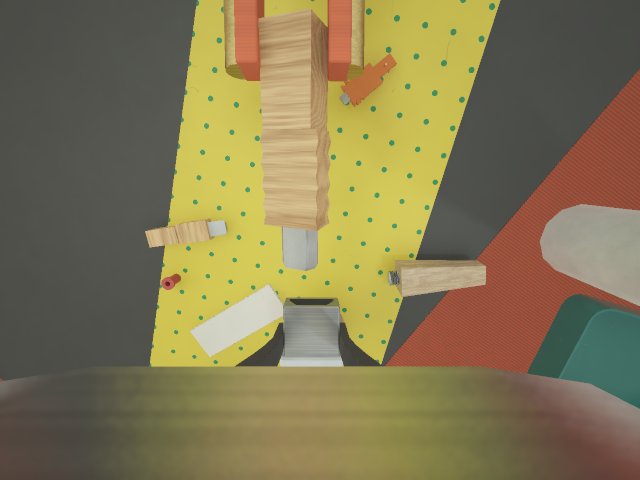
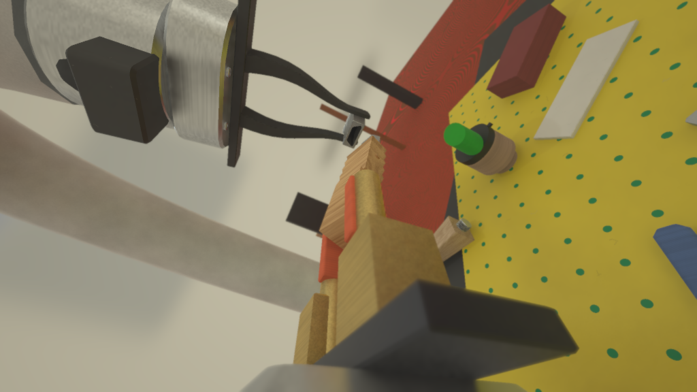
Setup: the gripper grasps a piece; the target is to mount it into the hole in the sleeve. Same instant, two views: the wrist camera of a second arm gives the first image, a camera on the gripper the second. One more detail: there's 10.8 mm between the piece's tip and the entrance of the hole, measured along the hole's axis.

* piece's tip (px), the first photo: [297, 267]
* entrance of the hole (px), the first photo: [311, 301]
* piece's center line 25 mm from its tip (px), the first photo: [296, 207]
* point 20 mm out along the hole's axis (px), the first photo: [311, 250]
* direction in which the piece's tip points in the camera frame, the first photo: [-0.01, 0.96, 0.28]
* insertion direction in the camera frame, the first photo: [0.00, 0.99, 0.15]
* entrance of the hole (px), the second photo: [353, 135]
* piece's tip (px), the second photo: [369, 140]
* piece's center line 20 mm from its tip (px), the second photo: [365, 154]
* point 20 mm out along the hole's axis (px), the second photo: [352, 149]
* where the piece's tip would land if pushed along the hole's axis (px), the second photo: [369, 133]
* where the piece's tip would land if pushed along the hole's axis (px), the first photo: [297, 292]
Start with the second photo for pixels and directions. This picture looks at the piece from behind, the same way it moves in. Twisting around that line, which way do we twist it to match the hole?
Counterclockwise.
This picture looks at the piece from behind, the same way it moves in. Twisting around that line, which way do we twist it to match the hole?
Counterclockwise.
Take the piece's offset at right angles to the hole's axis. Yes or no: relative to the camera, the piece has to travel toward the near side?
No
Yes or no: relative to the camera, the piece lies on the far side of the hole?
No
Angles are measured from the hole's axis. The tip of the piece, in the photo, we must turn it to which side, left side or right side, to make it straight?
left
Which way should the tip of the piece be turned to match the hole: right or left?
Left
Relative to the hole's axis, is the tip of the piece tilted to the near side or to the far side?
far side
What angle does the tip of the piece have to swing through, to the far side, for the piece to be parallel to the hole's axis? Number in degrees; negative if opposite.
-2.4
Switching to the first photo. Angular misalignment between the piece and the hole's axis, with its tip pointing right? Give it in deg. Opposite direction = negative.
-0.1
